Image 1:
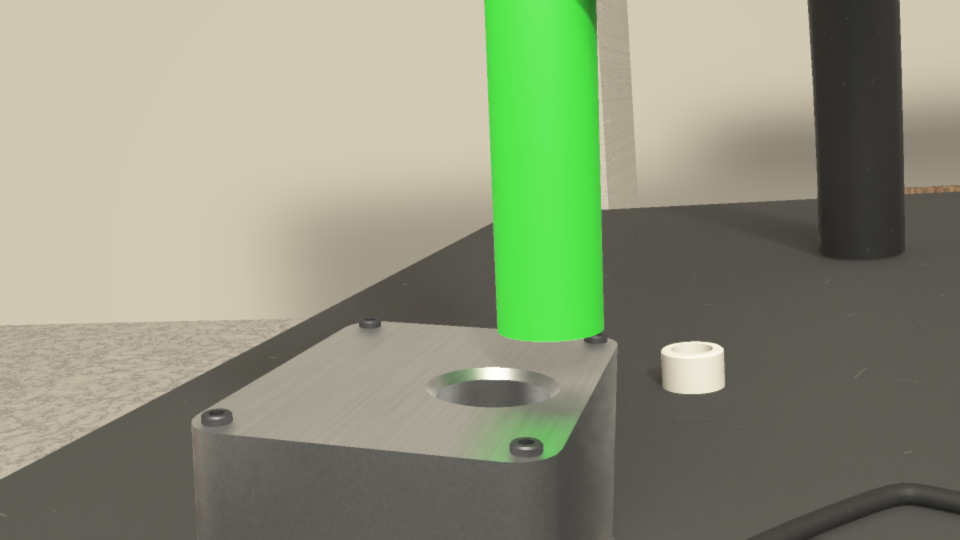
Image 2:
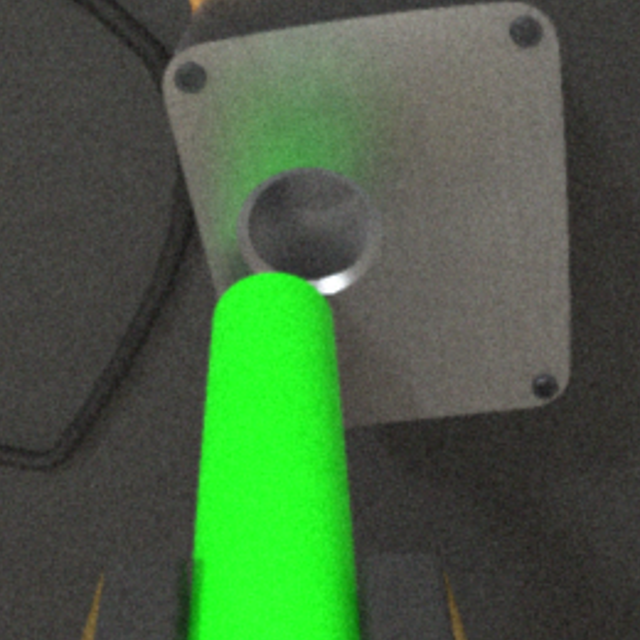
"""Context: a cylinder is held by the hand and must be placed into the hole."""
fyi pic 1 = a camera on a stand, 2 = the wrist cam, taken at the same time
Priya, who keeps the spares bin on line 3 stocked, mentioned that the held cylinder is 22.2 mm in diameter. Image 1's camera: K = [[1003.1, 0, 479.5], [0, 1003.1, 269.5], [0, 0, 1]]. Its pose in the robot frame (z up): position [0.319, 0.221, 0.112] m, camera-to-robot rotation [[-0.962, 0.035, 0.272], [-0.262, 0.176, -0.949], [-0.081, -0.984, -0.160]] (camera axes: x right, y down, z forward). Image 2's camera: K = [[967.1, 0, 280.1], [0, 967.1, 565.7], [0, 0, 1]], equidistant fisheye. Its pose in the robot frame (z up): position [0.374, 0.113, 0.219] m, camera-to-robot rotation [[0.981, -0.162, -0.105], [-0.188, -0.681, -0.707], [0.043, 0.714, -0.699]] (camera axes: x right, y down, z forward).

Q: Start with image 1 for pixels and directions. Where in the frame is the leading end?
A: (550, 329)
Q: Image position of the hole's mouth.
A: (493, 386)
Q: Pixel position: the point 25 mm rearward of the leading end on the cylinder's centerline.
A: (546, 210)
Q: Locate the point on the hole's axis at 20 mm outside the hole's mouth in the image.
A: (493, 288)
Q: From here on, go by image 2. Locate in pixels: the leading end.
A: (273, 324)
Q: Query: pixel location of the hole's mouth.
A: (309, 232)
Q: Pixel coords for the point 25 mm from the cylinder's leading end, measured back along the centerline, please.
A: (273, 405)
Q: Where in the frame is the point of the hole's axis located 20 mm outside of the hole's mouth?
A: (307, 286)
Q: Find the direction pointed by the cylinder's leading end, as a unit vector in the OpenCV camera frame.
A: [-0.01, -0.72, 0.69]
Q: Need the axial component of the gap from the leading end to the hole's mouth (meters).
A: 0.009
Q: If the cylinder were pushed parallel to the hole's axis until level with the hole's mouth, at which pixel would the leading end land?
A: (275, 299)
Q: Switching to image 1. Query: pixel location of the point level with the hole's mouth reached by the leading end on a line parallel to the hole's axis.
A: (549, 371)
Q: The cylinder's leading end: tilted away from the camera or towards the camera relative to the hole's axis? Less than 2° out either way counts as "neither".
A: neither
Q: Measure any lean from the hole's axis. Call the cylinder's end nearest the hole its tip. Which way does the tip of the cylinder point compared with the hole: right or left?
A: Right
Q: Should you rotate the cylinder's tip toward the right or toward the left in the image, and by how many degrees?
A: Toward the left, 3°
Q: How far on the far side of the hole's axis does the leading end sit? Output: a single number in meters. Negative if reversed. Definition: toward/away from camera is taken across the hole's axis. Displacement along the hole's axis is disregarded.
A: 0.011
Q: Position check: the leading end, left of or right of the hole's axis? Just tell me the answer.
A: Right
